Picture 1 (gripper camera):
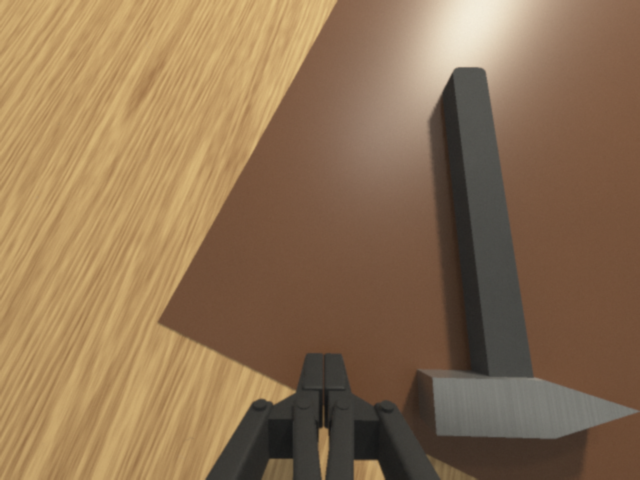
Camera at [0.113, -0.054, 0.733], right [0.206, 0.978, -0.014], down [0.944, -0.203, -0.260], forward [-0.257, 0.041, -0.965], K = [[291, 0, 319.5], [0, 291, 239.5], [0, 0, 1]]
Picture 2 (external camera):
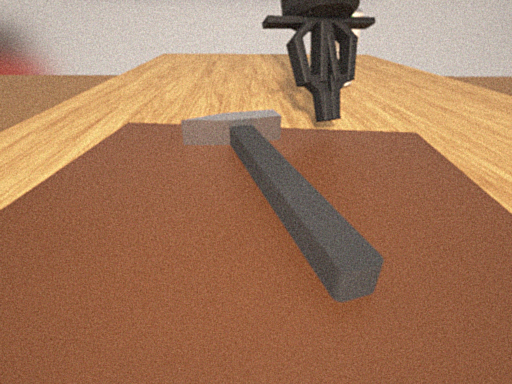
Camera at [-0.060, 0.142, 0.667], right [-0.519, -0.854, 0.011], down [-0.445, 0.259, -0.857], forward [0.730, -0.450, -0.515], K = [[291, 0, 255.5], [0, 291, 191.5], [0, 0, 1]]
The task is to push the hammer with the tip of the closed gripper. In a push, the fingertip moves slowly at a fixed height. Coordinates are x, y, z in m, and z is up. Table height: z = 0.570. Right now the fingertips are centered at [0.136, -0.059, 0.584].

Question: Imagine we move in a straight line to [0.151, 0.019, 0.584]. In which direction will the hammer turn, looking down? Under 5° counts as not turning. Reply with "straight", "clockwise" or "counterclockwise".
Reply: straight

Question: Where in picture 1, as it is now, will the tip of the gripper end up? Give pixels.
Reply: [492, 366]
